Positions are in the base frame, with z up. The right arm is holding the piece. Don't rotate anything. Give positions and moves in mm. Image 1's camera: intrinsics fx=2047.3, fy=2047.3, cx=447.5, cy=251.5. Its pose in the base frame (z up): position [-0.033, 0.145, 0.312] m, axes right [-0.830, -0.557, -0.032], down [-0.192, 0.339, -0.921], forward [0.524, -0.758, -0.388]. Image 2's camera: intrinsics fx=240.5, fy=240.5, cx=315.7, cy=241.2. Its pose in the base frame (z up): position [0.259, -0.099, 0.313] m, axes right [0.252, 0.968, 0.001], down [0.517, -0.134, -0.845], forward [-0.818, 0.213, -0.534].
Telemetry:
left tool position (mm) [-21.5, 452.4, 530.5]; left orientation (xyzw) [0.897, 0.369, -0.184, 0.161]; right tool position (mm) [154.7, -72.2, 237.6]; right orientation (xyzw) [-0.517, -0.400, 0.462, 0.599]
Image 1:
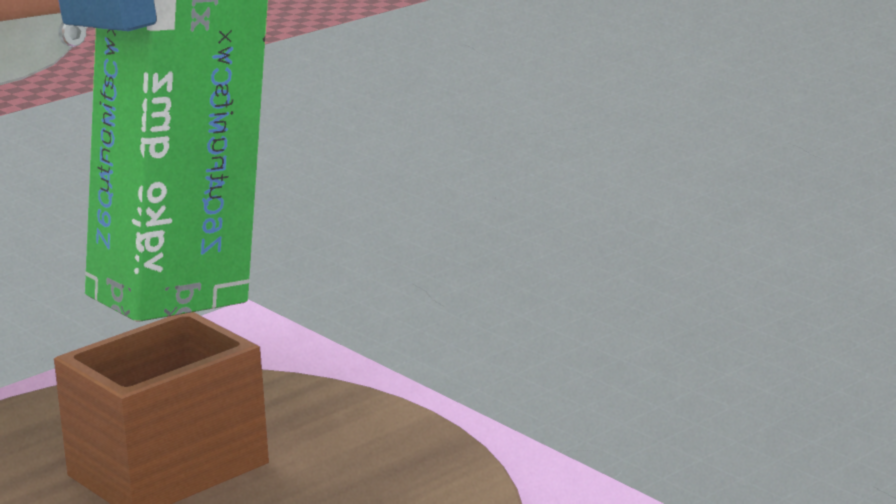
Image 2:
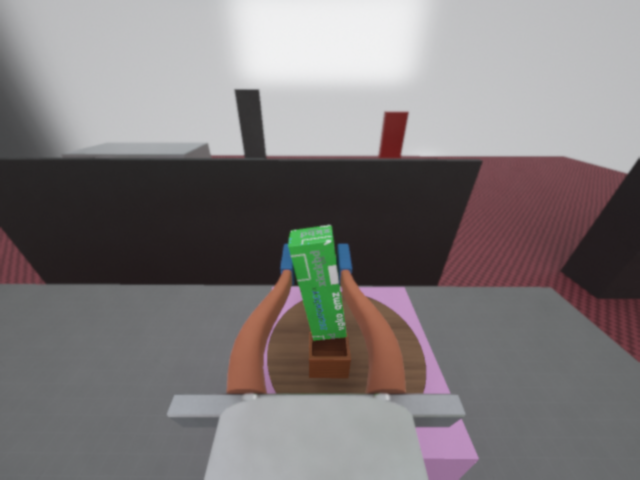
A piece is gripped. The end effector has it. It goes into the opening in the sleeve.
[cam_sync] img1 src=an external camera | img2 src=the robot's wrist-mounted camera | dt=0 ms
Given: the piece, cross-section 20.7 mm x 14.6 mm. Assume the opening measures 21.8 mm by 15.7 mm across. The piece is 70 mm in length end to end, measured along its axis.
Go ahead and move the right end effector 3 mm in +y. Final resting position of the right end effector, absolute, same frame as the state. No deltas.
[154.7, -69.2, 237.6]
